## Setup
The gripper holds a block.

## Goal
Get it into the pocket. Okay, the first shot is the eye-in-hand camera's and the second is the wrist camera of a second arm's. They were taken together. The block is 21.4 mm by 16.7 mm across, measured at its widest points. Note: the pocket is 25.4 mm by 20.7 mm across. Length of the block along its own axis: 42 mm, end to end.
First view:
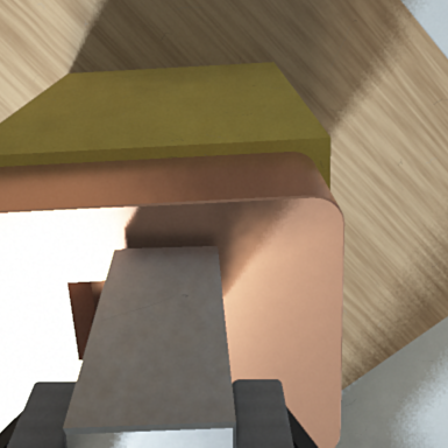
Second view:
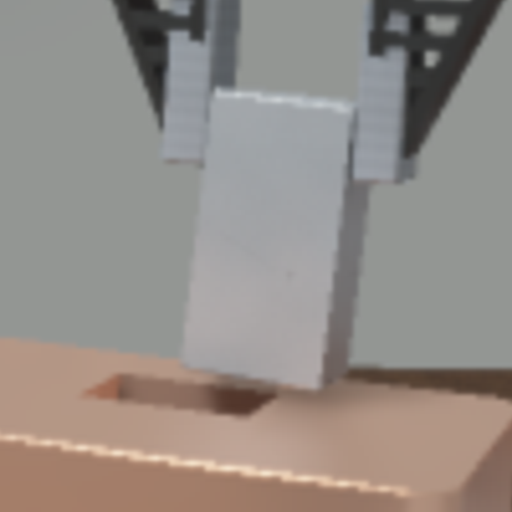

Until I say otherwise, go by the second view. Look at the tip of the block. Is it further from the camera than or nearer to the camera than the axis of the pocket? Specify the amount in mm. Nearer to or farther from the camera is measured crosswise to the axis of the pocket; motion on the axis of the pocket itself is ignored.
8.4 mm further

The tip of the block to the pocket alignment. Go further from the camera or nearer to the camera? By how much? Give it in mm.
8.4 mm nearer

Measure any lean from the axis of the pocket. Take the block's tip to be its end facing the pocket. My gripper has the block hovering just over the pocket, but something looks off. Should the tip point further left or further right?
Further right.

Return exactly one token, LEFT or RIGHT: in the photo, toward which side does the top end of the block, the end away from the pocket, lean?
RIGHT

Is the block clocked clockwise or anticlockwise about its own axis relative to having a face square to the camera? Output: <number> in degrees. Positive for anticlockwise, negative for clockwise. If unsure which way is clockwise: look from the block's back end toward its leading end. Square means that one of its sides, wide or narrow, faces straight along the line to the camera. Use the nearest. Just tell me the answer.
-15

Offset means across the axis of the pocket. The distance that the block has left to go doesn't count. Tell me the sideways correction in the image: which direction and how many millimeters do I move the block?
Left, 12.1 mm

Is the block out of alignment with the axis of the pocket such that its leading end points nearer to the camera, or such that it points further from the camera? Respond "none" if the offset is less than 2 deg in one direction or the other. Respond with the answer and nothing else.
none
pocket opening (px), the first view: (129, 319)
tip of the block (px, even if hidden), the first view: (167, 281)
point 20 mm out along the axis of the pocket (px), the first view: (111, 396)
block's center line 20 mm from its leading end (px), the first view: (161, 353)
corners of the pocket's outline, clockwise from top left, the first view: (66, 281), (182, 276), (188, 355), (78, 360)
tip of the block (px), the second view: (264, 373)
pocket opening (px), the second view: (181, 394)
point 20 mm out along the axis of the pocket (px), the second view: (192, 259)
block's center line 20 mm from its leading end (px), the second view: (280, 241)
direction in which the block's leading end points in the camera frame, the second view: [-0.10, 0.99, 0.05]
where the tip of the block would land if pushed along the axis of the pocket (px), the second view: (263, 390)
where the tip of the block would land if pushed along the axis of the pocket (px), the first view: (168, 274)

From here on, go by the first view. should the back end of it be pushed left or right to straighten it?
left

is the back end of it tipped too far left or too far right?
right

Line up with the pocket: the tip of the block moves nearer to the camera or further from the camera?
further
